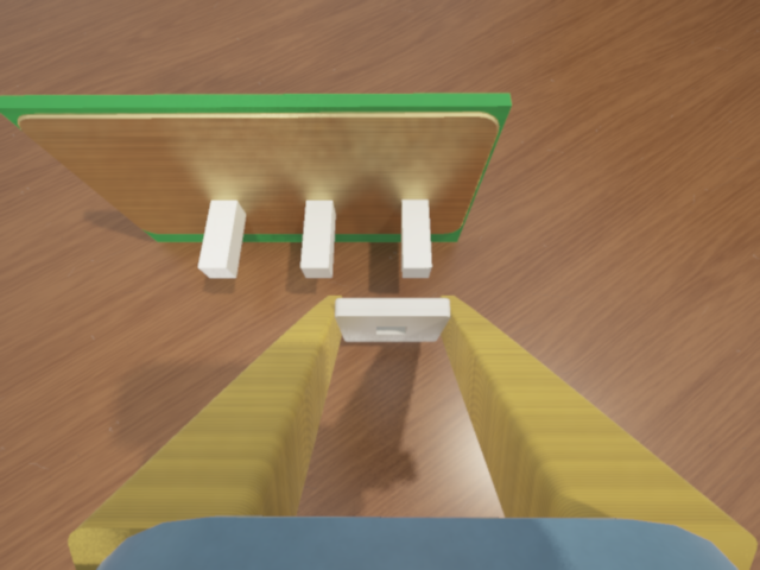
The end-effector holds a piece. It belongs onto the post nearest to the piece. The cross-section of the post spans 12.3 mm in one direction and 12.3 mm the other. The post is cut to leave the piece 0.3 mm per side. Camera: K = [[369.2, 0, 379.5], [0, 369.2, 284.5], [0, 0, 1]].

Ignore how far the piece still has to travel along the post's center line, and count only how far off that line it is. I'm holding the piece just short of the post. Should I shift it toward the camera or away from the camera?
I should shift it away from the camera.
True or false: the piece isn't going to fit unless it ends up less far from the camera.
False
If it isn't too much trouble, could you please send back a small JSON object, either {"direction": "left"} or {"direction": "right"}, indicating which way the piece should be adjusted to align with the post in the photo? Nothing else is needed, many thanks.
{"direction": "right"}
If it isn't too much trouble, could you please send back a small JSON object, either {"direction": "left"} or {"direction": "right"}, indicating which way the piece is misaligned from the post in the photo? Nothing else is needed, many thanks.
{"direction": "left"}
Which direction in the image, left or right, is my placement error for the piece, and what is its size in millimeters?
Left, 12 mm
